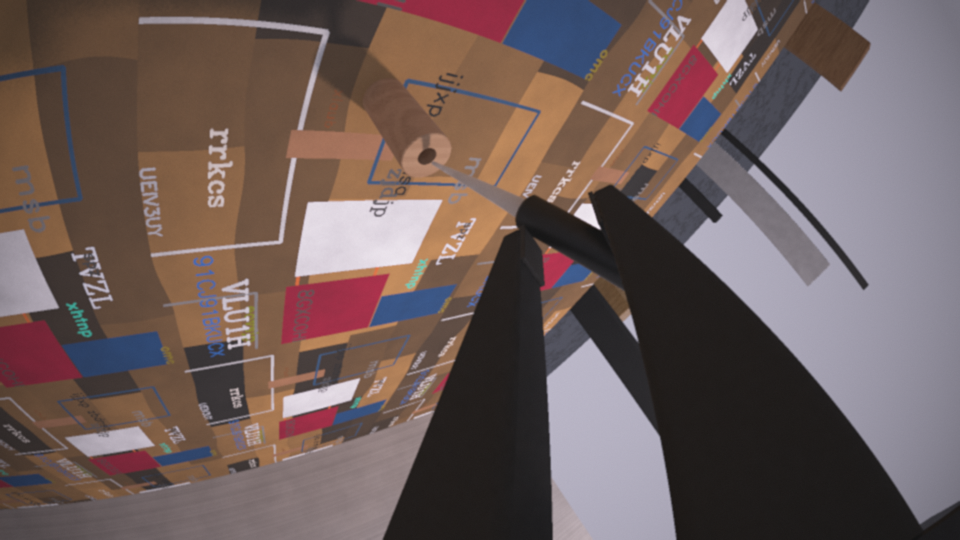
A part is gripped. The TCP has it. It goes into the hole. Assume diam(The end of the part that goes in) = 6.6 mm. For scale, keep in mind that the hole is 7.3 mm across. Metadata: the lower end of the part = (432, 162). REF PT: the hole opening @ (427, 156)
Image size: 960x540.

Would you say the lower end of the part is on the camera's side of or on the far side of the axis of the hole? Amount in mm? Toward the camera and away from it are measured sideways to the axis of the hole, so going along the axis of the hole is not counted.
Far side, 1.1 mm
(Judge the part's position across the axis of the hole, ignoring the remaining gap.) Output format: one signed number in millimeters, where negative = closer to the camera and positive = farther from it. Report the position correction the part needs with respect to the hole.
-1.1
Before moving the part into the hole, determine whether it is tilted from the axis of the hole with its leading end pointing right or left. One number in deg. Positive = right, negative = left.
-21
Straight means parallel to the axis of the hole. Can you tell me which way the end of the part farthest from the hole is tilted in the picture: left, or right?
Right
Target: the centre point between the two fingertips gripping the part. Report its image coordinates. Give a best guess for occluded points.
(564, 222)
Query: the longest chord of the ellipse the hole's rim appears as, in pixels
21 px
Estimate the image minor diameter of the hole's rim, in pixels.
14 px
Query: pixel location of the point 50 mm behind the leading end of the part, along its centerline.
(555, 227)
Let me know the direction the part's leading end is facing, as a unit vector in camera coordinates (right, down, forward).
[-0.77, -0.50, 0.39]
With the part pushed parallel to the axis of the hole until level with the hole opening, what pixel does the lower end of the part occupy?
(429, 157)
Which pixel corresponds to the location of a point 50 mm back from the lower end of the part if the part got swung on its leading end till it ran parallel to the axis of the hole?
(509, 269)
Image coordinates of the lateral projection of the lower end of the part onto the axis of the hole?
(430, 161)
